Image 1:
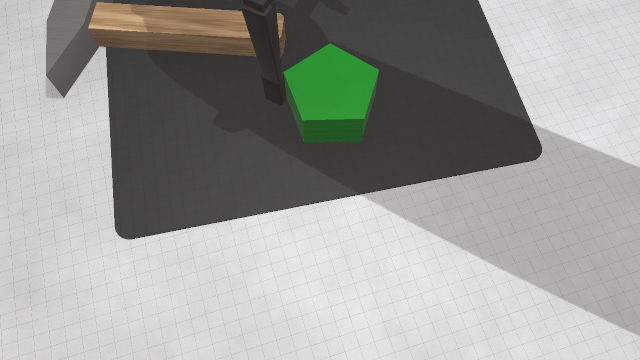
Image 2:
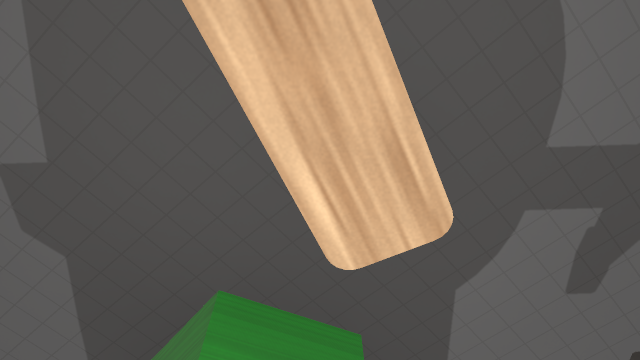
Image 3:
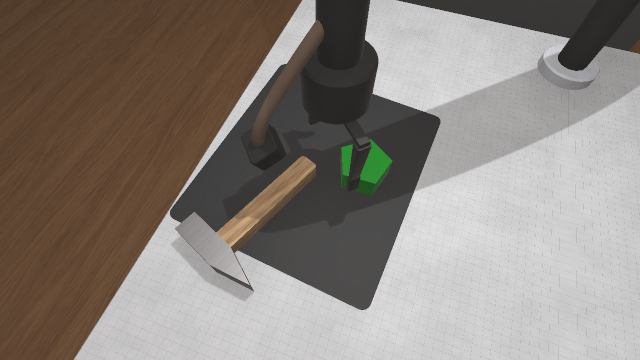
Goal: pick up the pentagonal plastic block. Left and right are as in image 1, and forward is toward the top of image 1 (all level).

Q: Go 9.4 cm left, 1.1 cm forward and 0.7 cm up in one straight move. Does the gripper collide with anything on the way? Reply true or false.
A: false
